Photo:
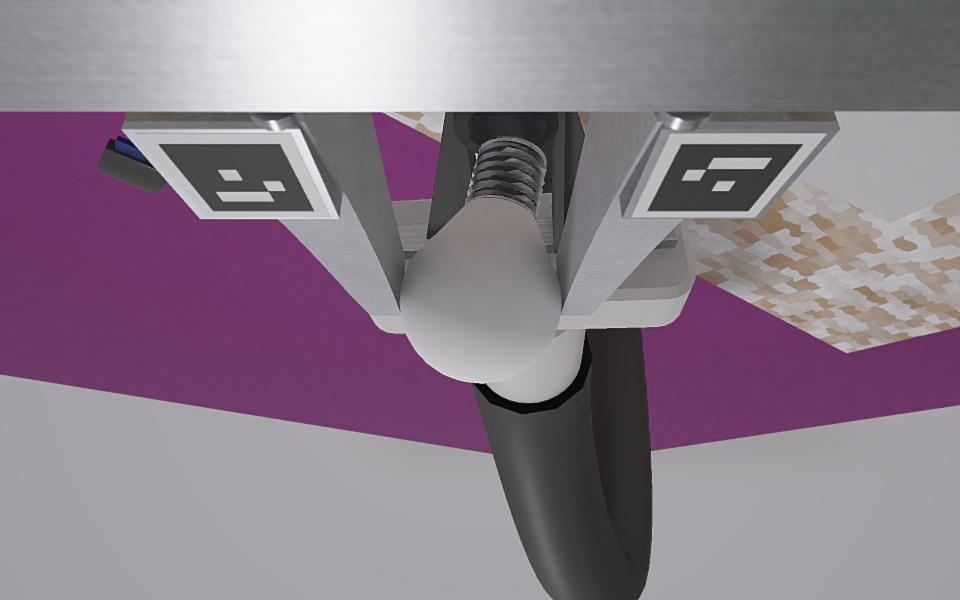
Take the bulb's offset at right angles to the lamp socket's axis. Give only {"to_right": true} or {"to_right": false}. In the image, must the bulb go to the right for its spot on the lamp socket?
{"to_right": false}

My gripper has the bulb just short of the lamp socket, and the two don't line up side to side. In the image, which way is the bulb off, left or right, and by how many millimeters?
Right, 1.5 mm

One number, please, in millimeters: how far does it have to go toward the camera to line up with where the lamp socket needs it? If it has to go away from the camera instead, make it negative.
+4.3 mm

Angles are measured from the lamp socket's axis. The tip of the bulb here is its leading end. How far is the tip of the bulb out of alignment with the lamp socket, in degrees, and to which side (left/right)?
11 degrees, right

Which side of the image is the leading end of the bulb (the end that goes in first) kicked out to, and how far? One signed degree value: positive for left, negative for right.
-11°

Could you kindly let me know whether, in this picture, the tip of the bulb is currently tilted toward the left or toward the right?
The tip is tilted toward the right.

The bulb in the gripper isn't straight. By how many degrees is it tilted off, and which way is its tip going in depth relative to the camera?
2°, tip away from the camera

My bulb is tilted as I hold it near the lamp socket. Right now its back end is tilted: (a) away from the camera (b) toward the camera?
b
